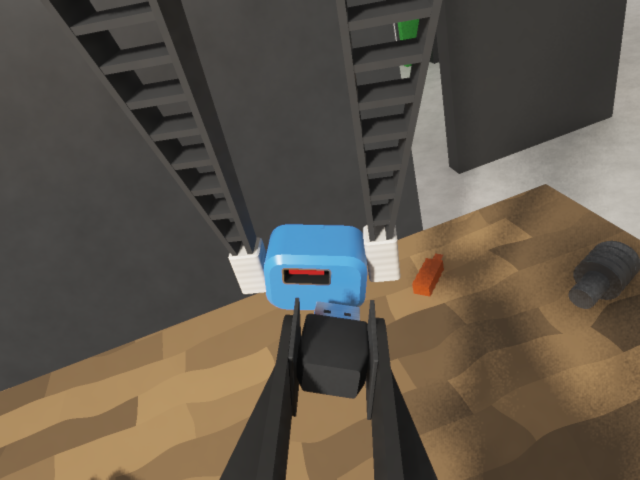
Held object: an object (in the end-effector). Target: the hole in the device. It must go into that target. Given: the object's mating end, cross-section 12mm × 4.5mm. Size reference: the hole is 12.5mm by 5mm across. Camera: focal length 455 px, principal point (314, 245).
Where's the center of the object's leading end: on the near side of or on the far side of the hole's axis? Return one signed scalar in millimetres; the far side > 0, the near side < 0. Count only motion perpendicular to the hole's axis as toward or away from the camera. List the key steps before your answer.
Tip at (337, 311), hole at (306, 276)
Gap along the axis ≈ 6.0 mm
Pushed straight in, it lands at (337, 296)
Its miss has a component of 17.4 px to the far side
Scale that way ≈ 2.63 px/mm
Offset = 17.4 / 2.63 = 6.6 mm
Answer: 6.6

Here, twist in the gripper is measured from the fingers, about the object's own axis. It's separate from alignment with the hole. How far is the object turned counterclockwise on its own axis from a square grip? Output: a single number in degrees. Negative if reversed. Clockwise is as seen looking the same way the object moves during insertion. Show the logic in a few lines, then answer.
Across its tip, its midline runs from (315, 308) to (359, 314)
Square in the fingers, that would run from (315, 310) to (359, 312)
So it's rolled about 6° clockwise
Answer: -6

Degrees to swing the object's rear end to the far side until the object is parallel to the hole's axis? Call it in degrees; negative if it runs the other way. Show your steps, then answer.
If it were straight, the object would be seen about 46° from end-on
It's seen about 26° from end-on
Its rear end leans 46 - 26 = 20° to the near side, so its tip points to the far side
Answer: 20

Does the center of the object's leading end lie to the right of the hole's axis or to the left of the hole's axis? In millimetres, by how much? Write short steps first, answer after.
Tip at (337, 311), hole at (306, 276)
Gap along the axis ≈ 6.0 mm
Pushed straight in, it lands at (337, 296)
Its miss has a component of 32.1 px right
Scale that way ≈ 3.58 px/mm
Offset = 32.1 / 3.58 = 9.0 mm
Answer: Right, 9.0 mm

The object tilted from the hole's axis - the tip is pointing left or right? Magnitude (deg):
Right, 3°

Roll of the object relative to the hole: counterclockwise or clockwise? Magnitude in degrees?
Clockwise, 6°
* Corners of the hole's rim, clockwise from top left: (283, 269), (329, 270), (329, 284), (284, 282)
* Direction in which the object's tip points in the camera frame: [0.09, -0.30, 0.95]
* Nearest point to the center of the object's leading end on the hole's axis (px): (304, 291)
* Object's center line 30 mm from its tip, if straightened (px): (335, 409)
